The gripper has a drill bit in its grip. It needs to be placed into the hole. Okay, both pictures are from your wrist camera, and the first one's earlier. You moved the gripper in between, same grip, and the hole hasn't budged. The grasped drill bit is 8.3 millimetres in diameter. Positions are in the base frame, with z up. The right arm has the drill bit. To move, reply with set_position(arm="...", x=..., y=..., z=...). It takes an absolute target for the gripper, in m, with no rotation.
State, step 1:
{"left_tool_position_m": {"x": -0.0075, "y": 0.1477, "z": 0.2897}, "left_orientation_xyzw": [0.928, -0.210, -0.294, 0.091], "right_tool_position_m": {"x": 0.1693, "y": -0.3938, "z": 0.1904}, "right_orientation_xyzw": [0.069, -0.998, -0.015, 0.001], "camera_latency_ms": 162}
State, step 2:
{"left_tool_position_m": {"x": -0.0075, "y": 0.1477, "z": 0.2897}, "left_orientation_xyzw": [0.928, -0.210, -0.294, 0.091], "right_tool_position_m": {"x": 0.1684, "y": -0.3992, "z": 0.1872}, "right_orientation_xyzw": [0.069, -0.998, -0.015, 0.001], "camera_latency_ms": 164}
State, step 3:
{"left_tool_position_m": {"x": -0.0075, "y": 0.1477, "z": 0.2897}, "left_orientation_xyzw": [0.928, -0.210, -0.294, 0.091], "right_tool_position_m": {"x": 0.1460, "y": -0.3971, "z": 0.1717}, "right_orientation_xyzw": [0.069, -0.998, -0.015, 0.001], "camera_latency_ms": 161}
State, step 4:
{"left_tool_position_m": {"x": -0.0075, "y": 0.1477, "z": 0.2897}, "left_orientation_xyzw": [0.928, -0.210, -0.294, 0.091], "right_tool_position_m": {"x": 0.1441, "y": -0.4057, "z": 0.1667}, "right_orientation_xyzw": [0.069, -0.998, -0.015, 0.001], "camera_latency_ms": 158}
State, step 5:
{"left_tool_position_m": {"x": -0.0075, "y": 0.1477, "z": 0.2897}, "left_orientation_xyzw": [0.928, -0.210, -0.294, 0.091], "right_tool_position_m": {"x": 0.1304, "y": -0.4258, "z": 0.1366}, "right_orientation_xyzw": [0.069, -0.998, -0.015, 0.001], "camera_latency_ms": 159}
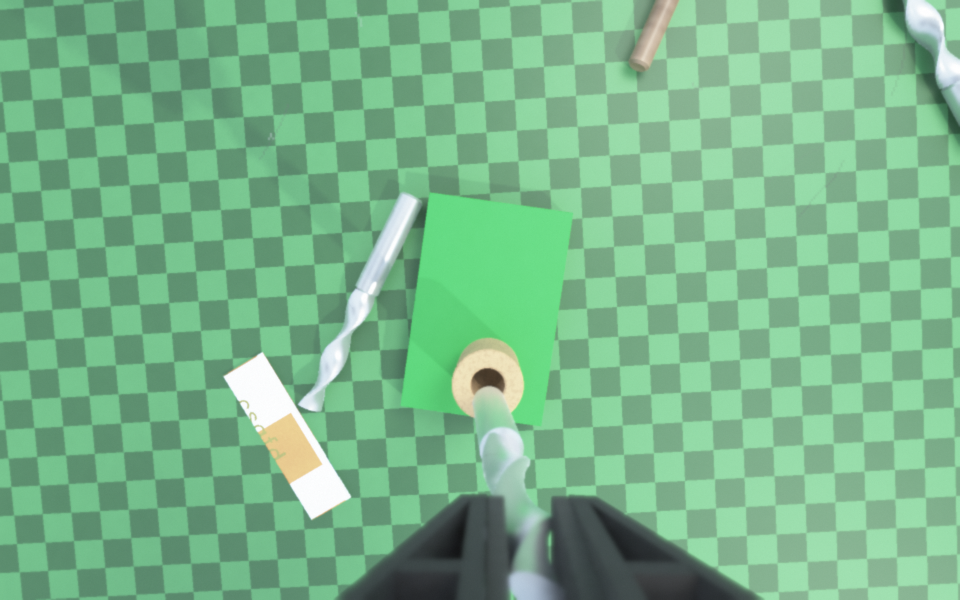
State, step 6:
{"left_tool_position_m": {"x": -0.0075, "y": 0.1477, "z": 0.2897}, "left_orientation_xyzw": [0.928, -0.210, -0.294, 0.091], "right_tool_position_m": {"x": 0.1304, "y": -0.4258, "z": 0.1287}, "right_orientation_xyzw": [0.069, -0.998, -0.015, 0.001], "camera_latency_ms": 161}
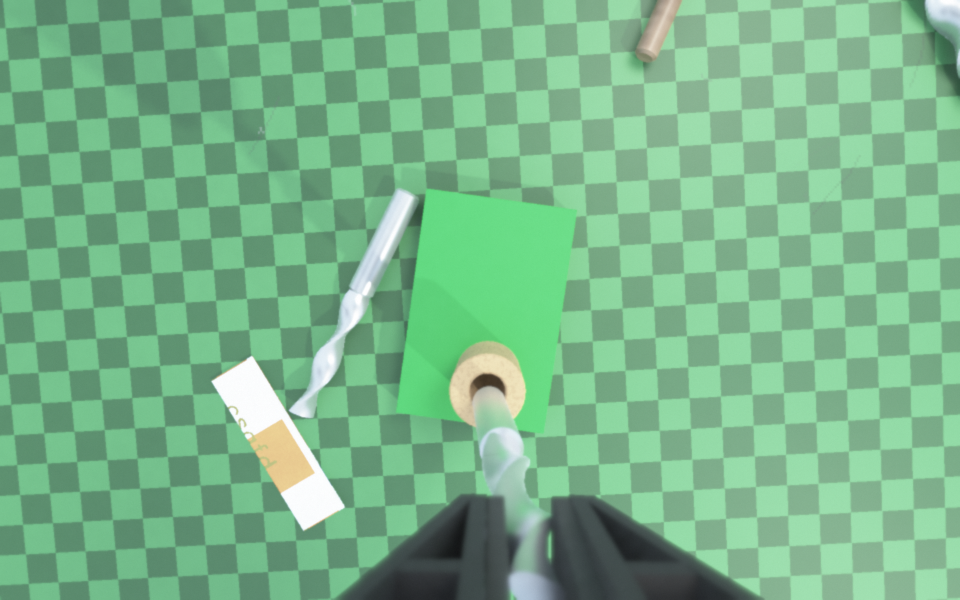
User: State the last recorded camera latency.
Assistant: 161 ms

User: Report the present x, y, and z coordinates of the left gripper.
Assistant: {"x": -0.0075, "y": 0.1477, "z": 0.2897}
